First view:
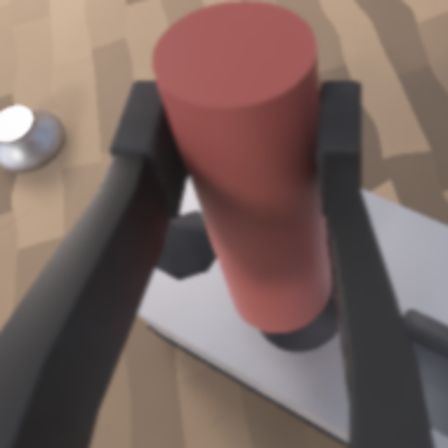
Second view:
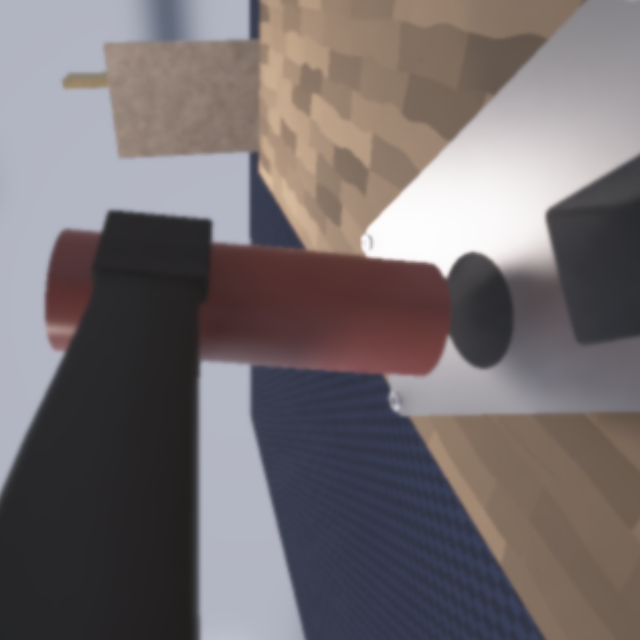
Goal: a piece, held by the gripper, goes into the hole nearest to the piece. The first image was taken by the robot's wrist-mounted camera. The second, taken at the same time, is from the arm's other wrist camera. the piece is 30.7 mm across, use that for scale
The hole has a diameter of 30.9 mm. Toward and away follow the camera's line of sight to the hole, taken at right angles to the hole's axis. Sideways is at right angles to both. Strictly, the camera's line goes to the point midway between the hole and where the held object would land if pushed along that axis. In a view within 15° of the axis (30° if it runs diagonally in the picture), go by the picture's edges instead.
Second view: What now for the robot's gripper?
Swing the piece's back end 10° down in the image and 2° closer to the camera, pivoting on its tip. Move the piece 0.9 mm up in the image and 4.8 mm closer to the camera. Then guide it straight in.
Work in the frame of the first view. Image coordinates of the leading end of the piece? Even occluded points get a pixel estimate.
(281,284)
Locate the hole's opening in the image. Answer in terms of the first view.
(300,302)
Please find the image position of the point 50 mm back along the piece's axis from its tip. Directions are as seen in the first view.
(261,186)
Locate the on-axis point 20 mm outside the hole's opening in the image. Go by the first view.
(290,282)
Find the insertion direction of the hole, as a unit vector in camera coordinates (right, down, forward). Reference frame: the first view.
[0.08, 0.53, 0.85]
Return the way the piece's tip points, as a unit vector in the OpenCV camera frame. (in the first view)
[0.00, 0.66, 0.75]
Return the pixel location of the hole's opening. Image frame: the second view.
(474,309)
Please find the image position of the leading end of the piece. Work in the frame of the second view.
(422,318)
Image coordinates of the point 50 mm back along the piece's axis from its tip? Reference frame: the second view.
(235,303)
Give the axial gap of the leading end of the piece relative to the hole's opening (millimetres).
12.1 mm
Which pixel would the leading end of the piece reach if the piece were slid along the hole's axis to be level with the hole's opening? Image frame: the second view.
(464,314)
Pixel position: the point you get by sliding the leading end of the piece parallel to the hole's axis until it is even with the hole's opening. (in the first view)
(287,296)
